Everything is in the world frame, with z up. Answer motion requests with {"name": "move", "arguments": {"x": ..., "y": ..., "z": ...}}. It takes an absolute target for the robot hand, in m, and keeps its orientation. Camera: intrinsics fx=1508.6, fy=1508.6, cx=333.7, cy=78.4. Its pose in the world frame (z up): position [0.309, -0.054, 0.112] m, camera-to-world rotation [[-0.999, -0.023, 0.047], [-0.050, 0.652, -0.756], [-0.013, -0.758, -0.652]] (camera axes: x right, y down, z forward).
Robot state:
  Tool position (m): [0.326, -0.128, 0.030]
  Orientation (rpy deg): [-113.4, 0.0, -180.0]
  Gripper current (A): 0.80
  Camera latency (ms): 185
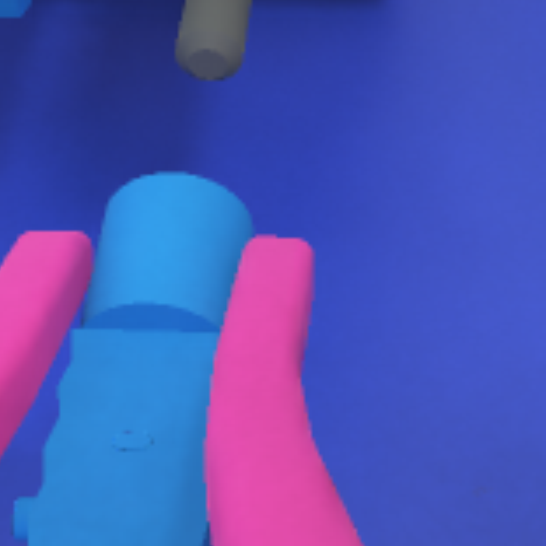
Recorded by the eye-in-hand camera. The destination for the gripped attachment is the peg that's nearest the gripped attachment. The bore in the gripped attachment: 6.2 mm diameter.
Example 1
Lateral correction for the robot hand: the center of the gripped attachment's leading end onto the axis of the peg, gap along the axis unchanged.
{"name": "move", "arguments": {"x": 0.326, "y": -0.128, "z": 0.030}}
